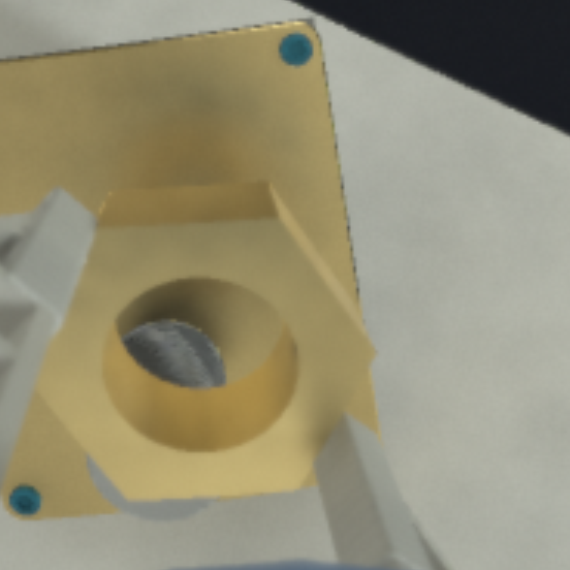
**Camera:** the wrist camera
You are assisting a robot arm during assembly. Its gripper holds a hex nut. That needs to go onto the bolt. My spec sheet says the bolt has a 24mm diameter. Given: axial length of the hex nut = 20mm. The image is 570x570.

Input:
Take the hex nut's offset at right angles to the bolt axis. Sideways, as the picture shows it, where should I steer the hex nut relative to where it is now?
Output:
Further left

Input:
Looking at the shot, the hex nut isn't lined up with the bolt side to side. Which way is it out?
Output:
Right

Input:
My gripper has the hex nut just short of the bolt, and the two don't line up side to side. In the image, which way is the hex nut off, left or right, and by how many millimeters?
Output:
Right, 4.6 mm

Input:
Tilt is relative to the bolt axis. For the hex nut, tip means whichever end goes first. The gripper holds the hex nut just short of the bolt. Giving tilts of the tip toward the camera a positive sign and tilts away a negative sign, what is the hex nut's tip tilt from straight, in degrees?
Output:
+6°

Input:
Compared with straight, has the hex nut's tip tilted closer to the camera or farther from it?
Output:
Closer to the camera.

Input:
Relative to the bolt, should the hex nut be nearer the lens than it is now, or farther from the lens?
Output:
Farther

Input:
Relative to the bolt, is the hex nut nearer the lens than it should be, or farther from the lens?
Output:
Nearer

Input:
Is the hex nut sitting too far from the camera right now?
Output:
No
